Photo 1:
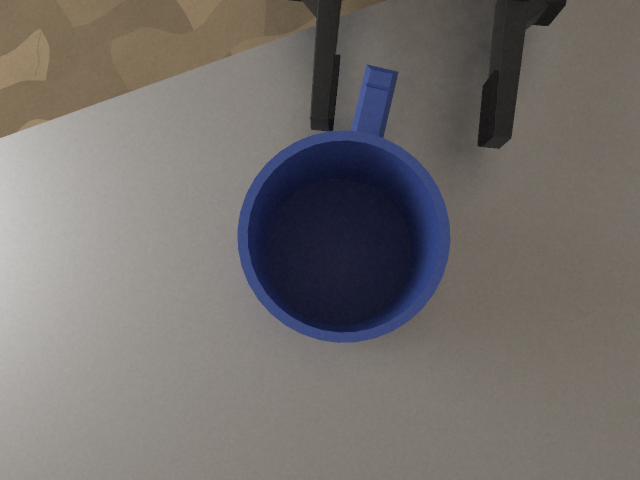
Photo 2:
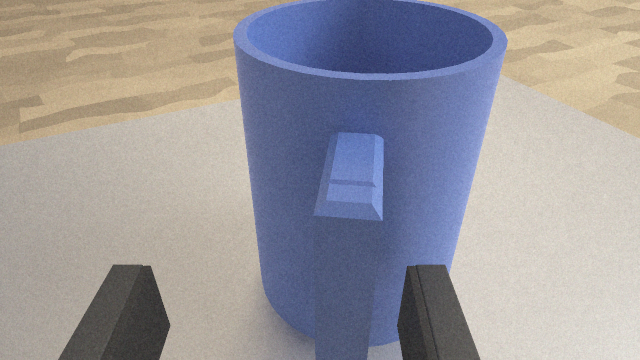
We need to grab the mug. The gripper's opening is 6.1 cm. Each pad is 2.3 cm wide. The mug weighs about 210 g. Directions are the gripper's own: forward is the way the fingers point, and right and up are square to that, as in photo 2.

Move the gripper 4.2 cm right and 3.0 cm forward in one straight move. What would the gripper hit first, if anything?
The mug
